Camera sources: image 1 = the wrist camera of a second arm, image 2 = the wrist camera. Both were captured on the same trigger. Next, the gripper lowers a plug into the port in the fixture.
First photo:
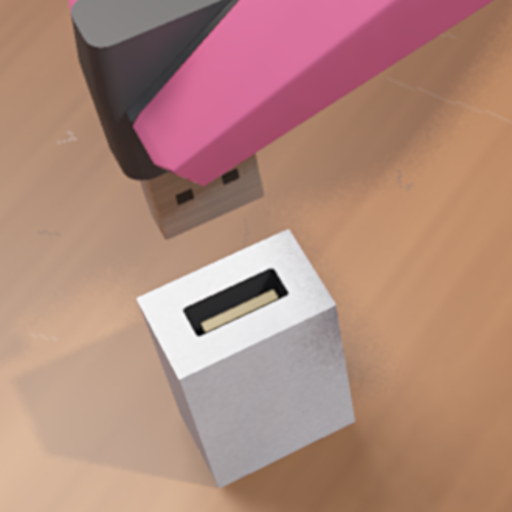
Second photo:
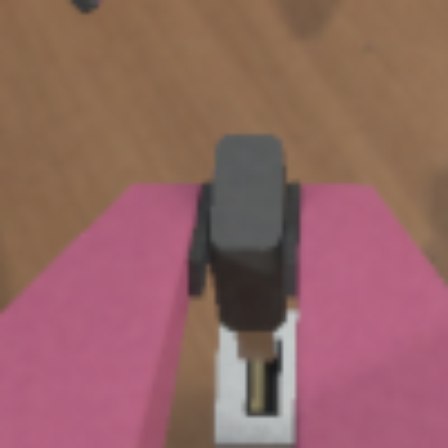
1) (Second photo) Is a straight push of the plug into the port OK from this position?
Yes. It's lined up and straight, so guide it straight in.

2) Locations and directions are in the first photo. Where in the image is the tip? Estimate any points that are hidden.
[208, 205]

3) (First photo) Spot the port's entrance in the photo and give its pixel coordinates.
[235, 301]

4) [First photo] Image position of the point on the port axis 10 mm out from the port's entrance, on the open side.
[222, 253]

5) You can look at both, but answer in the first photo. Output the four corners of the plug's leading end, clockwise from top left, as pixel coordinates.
[150, 213], [249, 169], [266, 197], [166, 242]

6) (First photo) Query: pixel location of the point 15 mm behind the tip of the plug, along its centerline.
[182, 113]

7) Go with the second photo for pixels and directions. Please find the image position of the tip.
[257, 317]

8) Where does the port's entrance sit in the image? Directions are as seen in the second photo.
[263, 376]

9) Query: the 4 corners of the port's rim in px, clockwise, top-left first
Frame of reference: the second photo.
[247, 336], [281, 337], [280, 417], [244, 416]

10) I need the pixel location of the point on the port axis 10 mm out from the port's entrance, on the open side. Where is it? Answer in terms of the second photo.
[260, 348]

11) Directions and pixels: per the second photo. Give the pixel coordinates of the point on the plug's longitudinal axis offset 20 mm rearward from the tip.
[251, 240]

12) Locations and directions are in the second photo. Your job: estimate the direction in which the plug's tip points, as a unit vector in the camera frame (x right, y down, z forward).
[-0.01, 0.67, 0.74]

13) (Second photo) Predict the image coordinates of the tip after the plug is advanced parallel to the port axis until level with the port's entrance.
[263, 375]

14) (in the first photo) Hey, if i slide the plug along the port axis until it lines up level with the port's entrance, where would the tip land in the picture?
[234, 302]
